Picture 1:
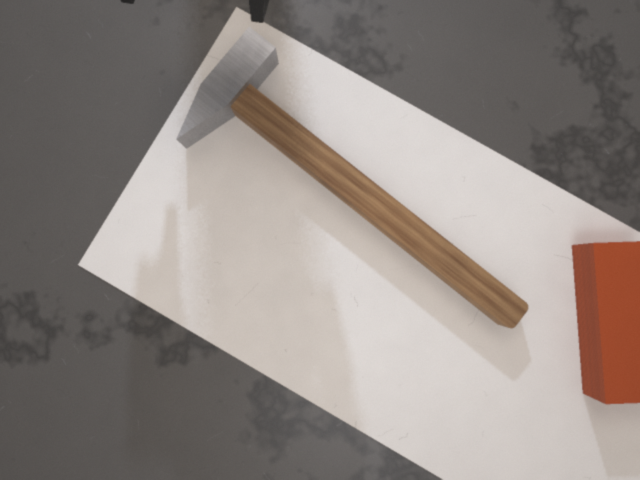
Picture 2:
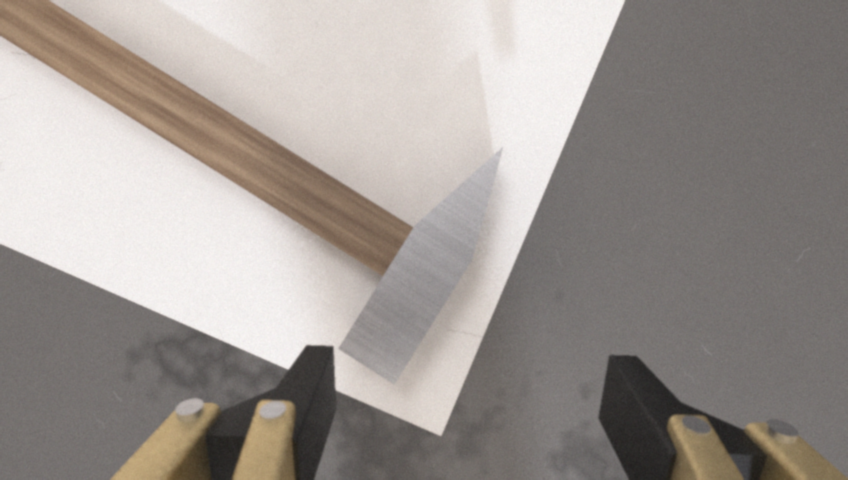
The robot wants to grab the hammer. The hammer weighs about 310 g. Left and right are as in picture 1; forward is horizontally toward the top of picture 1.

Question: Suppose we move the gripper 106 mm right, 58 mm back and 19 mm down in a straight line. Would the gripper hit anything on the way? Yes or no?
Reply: No
